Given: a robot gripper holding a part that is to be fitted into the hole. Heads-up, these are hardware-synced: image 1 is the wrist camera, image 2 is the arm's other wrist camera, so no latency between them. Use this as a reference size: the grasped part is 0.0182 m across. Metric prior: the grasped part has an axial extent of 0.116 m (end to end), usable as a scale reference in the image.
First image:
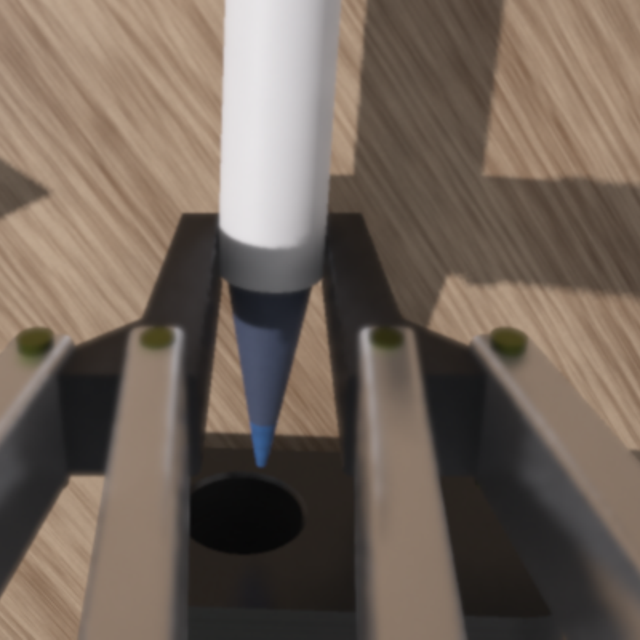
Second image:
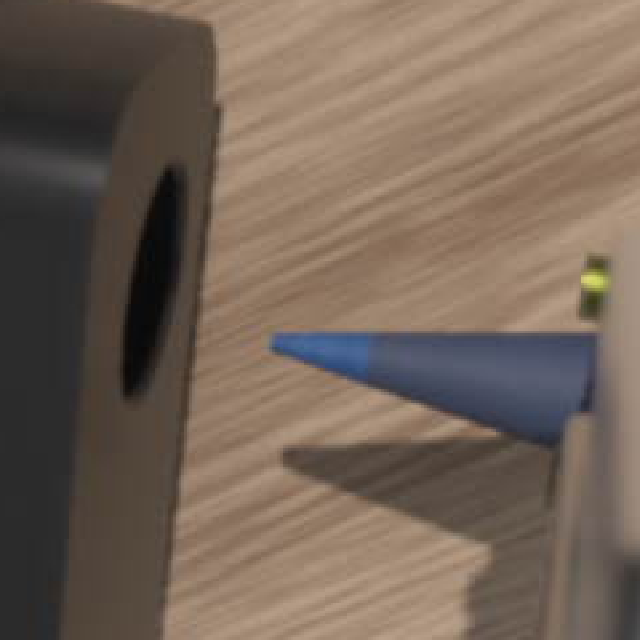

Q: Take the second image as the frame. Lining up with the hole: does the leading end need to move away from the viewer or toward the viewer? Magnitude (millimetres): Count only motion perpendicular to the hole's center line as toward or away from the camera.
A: Away, 0.5 mm

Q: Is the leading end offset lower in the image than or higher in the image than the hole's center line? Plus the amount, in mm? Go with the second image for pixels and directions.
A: Lower, 3.8 mm
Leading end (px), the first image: x=261, y=463
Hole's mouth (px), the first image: x=242, y=510
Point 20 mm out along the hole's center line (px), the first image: x=245, y=419
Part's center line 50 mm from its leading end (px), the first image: x=273, y=210
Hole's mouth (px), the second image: x=156, y=283
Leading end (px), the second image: x=271, y=342
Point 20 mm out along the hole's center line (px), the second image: x=360, y=318
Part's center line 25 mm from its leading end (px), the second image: x=519, y=384
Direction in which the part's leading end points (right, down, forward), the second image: [-0.97, -0.17, -0.15]
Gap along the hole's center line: 11.9 mm
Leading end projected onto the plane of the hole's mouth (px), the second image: x=148, y=321
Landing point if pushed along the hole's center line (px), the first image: x=259, y=517
